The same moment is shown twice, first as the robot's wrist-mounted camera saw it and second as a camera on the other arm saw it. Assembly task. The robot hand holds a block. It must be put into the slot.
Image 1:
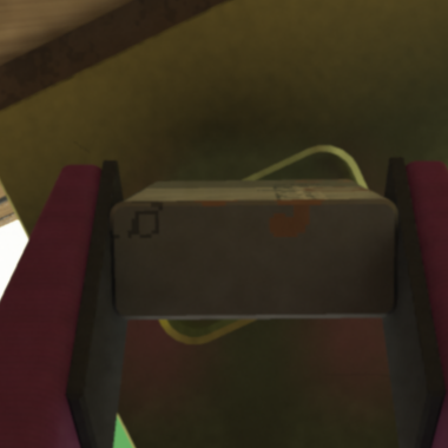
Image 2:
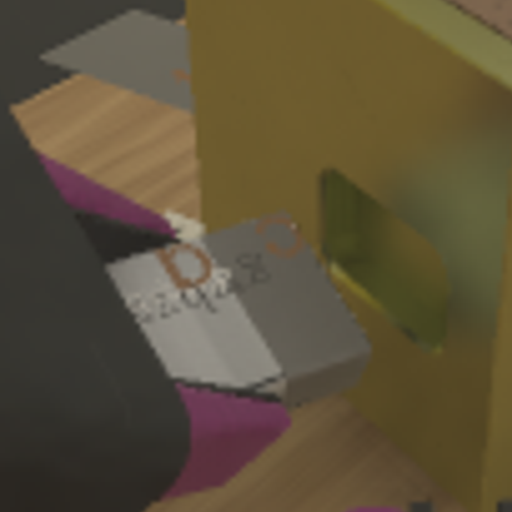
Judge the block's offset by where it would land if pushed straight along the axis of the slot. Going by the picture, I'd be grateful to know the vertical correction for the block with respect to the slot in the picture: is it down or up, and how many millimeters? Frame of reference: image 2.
Up, 2.4 mm

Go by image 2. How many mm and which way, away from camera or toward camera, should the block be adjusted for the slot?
3.3 mm toward the camera.

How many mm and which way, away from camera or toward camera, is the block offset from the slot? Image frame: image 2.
3.3 mm away from the camera.

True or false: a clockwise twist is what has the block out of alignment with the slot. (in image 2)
True

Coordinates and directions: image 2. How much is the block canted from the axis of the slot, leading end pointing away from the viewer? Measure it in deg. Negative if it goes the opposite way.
0
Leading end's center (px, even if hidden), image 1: (253, 223)
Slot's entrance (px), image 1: (258, 246)
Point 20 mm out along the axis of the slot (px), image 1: (259, 269)
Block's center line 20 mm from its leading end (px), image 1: (253, 244)
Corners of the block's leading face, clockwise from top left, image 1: (152, 184), (354, 182), (354, 262), (154, 264)
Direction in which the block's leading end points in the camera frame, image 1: [0.01, -0.13, 0.99]
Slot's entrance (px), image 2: (380, 260)
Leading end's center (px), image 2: (321, 298)
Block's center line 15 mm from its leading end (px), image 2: (230, 329)
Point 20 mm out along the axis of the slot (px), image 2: (260, 300)
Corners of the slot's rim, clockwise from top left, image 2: (320, 162), (446, 260), (440, 360), (322, 260)
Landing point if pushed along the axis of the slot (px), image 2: (375, 279)
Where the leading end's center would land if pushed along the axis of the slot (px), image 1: (253, 216)

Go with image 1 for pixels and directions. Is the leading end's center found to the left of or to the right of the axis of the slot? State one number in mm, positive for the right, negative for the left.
-0.6

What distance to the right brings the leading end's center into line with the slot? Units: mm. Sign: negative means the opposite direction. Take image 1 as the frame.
0.6
